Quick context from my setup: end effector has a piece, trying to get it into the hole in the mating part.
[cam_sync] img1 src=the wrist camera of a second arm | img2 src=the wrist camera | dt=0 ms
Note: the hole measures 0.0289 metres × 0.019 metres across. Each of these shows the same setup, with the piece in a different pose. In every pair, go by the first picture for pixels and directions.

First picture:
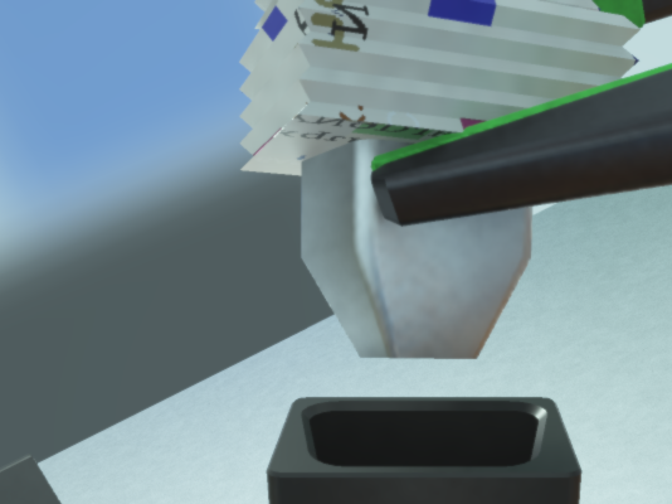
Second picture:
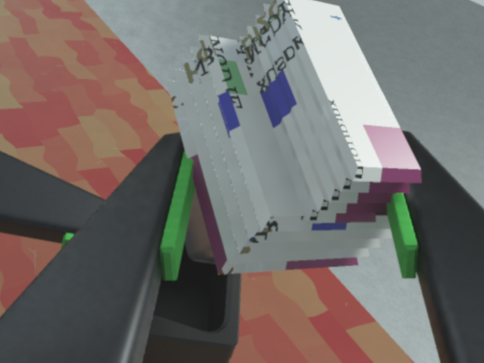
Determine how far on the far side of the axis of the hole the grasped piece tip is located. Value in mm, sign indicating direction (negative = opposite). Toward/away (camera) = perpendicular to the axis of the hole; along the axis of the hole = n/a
2.2
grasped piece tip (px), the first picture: (423, 358)
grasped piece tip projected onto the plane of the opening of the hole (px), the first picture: (423, 424)
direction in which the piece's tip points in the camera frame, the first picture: [-0.01, 0.99, 0.10]

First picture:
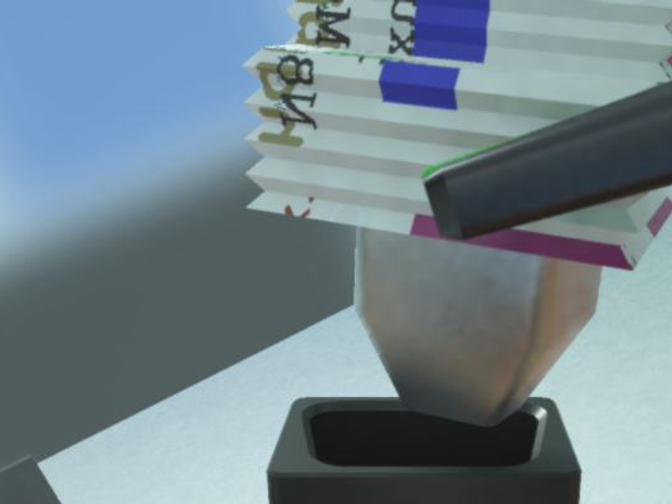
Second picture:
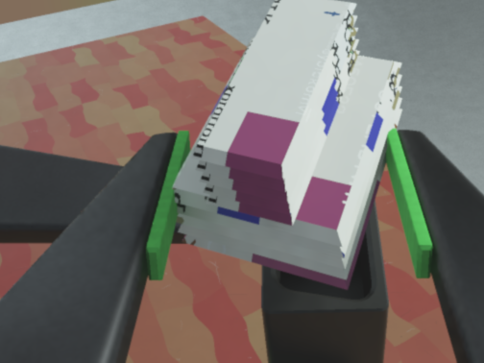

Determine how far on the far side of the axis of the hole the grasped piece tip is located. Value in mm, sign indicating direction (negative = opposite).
-2.2
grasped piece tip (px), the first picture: (458, 404)
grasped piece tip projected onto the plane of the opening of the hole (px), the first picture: (457, 438)
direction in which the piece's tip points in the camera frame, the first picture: [-0.07, 0.88, 0.46]

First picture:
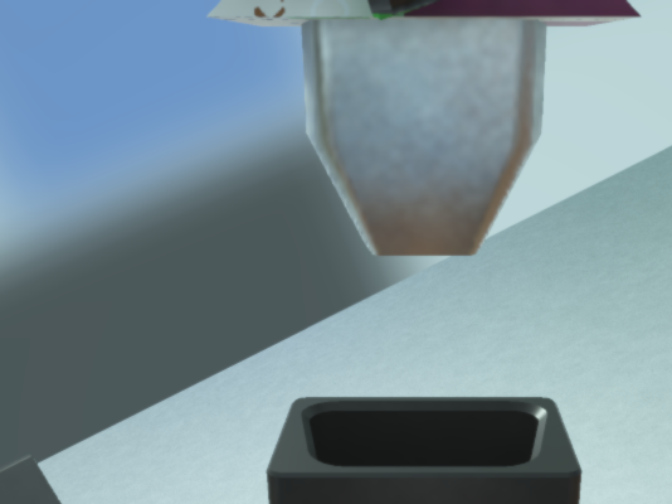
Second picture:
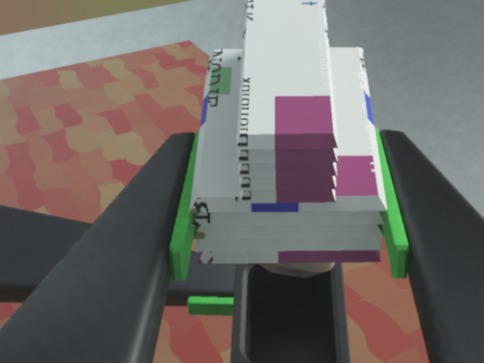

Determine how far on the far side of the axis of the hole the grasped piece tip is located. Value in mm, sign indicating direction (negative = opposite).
0.0
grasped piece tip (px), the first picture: (424, 248)
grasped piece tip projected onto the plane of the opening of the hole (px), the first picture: (424, 431)
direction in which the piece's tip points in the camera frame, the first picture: [0.00, 0.92, 0.40]
